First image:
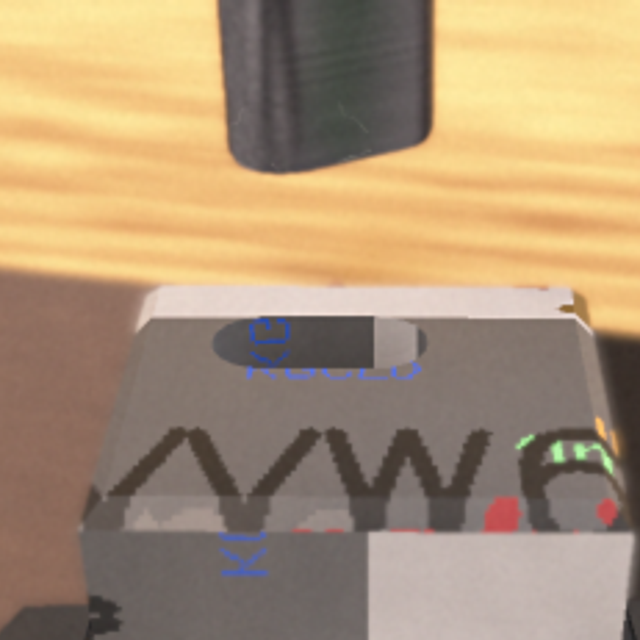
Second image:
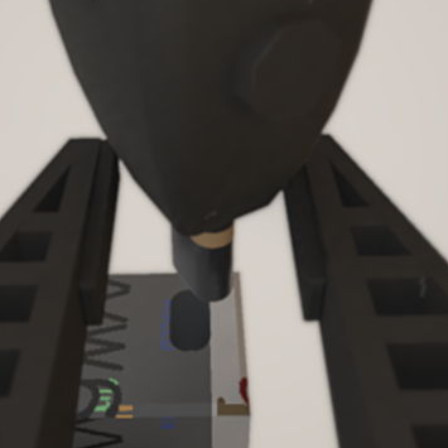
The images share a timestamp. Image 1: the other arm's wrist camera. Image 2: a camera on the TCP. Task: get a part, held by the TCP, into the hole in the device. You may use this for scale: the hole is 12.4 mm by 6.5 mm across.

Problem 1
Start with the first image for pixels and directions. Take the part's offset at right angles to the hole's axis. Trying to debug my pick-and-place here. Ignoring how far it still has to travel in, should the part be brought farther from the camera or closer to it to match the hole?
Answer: Closer
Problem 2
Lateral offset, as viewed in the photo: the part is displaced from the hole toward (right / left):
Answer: Right
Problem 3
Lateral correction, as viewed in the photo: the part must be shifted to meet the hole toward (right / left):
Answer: Left
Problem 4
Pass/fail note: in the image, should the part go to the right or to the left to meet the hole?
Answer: To the left
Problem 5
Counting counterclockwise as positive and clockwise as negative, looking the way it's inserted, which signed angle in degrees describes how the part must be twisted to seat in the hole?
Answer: -30°
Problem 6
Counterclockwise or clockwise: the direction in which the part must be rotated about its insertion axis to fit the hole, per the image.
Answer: clockwise
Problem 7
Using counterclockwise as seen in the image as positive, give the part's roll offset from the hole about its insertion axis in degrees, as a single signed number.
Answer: 30
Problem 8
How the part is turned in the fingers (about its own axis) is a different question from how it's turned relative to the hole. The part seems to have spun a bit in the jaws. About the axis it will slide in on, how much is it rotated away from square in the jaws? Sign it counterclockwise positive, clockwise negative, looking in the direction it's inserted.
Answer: 30°
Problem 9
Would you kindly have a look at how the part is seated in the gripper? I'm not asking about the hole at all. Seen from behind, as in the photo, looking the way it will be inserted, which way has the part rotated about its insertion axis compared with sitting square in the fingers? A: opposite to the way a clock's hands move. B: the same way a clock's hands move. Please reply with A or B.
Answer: A
